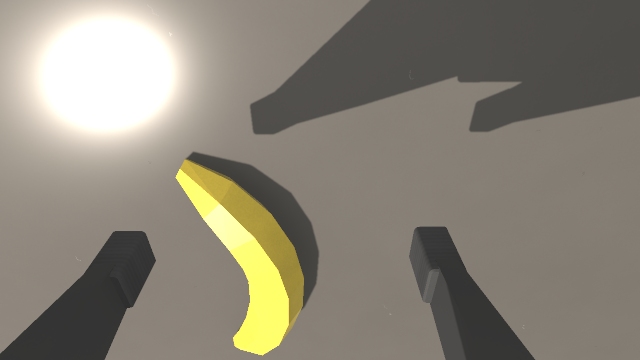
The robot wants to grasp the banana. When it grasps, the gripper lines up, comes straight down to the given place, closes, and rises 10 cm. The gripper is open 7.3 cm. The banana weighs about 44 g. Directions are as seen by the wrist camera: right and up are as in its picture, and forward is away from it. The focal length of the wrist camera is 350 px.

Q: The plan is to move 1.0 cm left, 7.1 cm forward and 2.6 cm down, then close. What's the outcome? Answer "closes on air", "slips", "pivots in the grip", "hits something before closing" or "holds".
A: holds

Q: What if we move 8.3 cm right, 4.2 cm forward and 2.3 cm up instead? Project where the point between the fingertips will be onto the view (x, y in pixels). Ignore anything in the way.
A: [499, 168]
